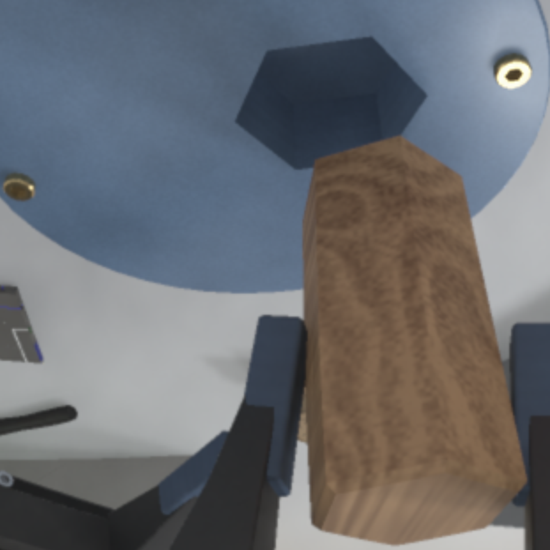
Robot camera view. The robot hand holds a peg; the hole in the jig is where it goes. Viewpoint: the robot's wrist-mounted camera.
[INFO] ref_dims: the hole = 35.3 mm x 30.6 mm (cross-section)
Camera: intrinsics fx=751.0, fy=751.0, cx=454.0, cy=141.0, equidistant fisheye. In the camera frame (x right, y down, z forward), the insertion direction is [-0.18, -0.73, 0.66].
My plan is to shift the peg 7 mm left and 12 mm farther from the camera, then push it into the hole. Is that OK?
Not yet. That move goes the wrong way. Swing the peg's tail end 2° right and 6° farther from the camera, pivoting on its leading end. Twist it 12° clockwise, as seen from its tail end. Move the peg 7 mm left and 12 mm closer to the camera. Then guide it straight in.

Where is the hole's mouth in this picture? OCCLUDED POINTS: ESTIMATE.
(330, 108)

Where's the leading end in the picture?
(380, 193)

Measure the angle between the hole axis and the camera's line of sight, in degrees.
44°

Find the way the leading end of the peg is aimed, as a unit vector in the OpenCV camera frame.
[-0.14, -0.66, 0.74]

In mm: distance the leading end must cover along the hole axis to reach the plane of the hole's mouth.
11 mm

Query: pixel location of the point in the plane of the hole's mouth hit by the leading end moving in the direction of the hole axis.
(374, 149)

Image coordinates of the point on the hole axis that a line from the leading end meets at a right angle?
(334, 153)
